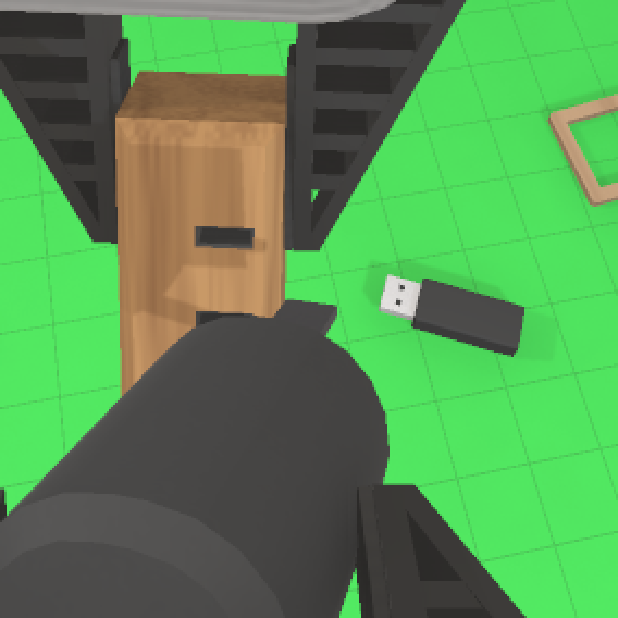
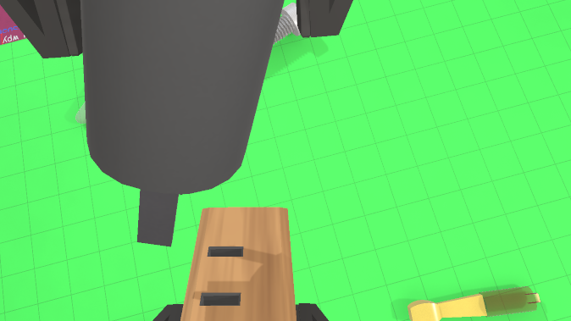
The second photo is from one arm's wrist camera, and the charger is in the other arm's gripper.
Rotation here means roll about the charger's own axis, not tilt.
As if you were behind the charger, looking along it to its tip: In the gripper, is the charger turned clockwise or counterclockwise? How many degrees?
Clockwise, 2°
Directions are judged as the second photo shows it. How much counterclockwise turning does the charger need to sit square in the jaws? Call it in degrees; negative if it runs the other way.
2
